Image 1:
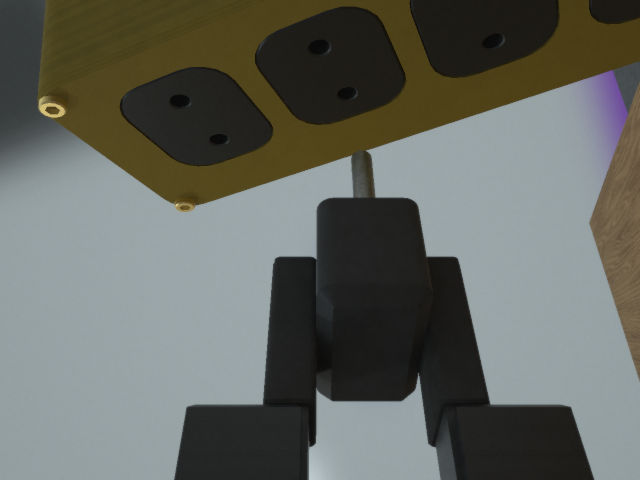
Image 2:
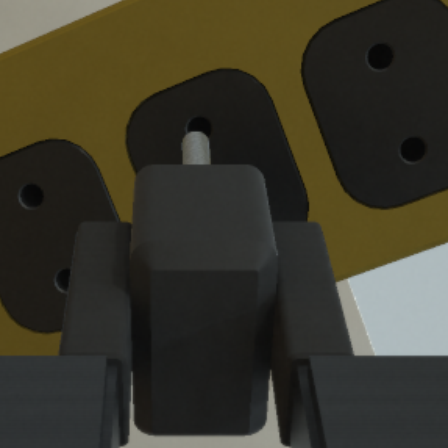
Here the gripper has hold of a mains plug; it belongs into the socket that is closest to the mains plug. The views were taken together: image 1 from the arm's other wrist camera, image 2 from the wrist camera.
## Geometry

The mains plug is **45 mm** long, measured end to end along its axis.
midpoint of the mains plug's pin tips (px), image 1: (359, 192)
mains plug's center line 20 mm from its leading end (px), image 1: (363, 256)
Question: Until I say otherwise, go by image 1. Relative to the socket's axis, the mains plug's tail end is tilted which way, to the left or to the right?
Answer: left
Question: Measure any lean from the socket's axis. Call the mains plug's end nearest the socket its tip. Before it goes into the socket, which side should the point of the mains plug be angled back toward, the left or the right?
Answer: It should be angled back toward the left.
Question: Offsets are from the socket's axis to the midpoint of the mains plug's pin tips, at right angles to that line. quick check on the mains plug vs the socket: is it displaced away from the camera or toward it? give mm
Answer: away from the camera, 0.9 mm
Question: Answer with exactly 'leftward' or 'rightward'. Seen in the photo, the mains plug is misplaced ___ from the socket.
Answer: rightward
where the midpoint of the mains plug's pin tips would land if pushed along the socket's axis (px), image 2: (210, 169)
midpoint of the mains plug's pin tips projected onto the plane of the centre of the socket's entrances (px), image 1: (338, 74)
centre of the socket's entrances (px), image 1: (333, 72)
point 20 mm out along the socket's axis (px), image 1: (345, 140)
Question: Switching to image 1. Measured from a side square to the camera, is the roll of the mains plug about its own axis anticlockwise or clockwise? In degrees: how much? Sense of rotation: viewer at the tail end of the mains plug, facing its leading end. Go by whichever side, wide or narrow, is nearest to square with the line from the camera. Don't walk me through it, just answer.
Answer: 6° clockwise
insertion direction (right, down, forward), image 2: [0.12, -0.23, 0.97]
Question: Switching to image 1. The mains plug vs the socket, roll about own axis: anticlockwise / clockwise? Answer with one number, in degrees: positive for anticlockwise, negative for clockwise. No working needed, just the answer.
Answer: -23
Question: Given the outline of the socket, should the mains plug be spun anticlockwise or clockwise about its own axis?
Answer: anticlockwise
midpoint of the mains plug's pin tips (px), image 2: (194, 193)
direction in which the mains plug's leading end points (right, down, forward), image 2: [0.00, -0.55, 0.83]
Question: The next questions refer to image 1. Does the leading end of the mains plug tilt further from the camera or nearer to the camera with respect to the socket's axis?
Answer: further
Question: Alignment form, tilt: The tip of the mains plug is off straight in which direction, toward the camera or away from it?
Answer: The tip is off straight by 21° away from the camera.
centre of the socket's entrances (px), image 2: (216, 173)
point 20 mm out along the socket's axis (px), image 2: (208, 187)
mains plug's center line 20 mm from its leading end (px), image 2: (197, 257)
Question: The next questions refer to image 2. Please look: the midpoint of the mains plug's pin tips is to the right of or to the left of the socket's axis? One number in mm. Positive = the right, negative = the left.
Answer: -1.2
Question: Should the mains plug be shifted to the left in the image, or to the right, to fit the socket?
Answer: It should be shifted to the right.
